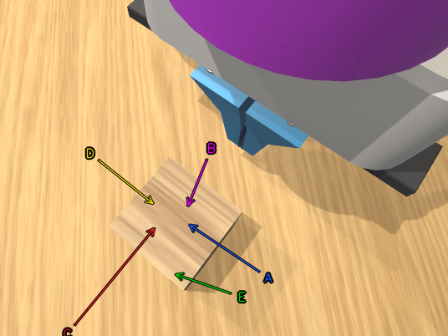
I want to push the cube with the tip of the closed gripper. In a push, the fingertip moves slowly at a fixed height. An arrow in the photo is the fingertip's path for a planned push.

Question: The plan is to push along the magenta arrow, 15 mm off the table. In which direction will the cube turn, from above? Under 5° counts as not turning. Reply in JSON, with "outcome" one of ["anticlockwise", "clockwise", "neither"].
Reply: {"outcome": "neither"}
